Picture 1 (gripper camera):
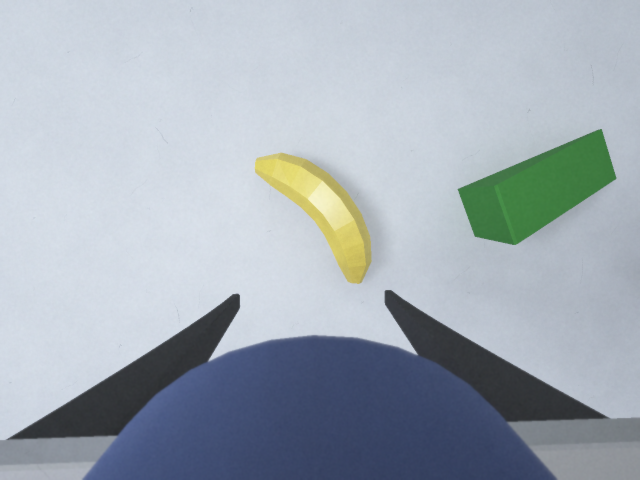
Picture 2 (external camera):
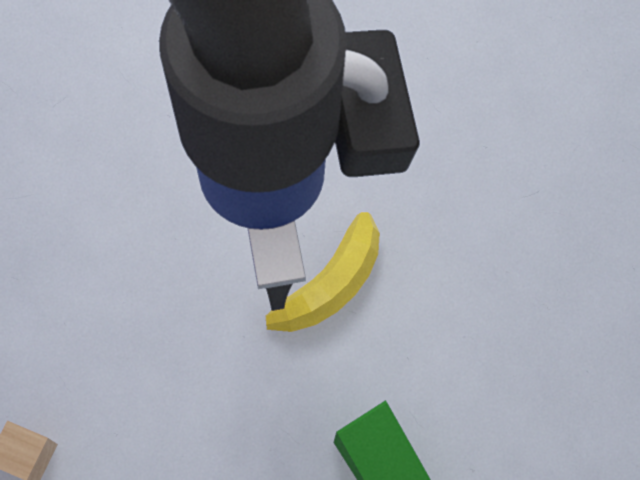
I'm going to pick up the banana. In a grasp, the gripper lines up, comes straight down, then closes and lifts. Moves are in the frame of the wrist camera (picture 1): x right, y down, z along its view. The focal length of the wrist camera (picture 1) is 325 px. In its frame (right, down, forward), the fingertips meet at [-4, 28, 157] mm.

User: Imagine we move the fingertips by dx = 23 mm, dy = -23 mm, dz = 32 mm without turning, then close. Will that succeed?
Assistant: No
